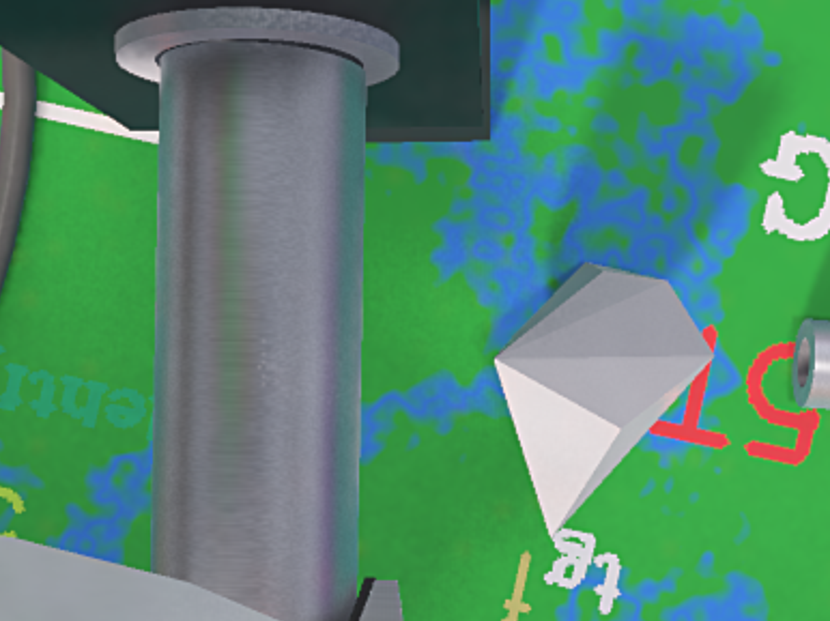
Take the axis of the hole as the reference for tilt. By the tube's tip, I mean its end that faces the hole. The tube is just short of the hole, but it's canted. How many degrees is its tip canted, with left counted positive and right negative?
-2.6°

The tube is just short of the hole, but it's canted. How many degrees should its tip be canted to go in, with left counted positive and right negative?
+2.6°
